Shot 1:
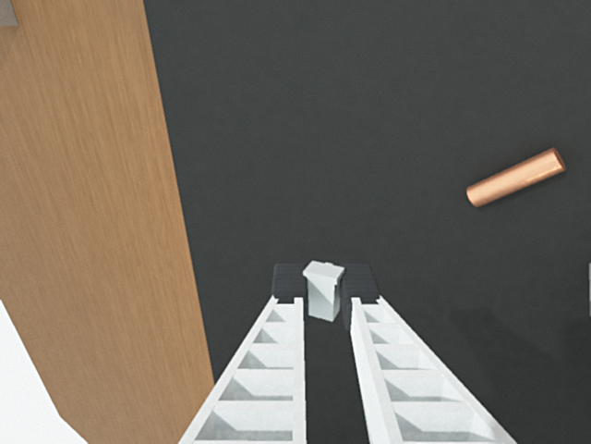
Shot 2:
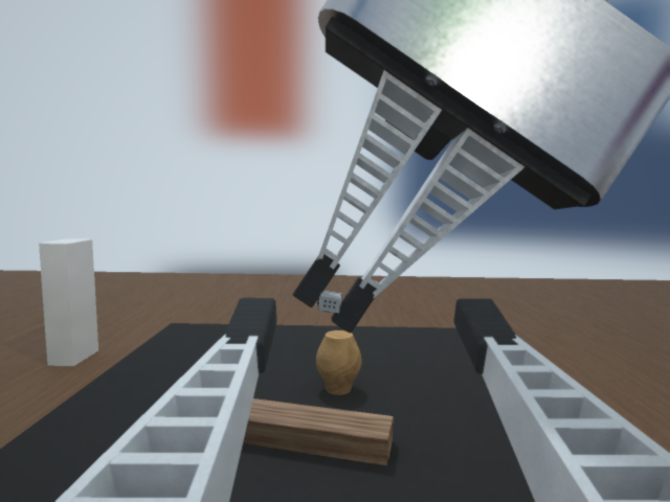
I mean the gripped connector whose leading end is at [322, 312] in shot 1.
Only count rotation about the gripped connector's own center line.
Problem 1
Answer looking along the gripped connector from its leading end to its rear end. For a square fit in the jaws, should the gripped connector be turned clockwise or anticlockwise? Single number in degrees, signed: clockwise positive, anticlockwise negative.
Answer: 24
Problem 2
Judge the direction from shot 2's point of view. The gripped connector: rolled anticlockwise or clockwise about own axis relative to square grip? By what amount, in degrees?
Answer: anticlockwise, 24°
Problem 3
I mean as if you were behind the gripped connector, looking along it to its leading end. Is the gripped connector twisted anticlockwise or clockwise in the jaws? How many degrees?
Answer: clockwise, 24°
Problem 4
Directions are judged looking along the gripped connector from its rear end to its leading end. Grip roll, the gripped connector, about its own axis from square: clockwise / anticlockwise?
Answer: clockwise
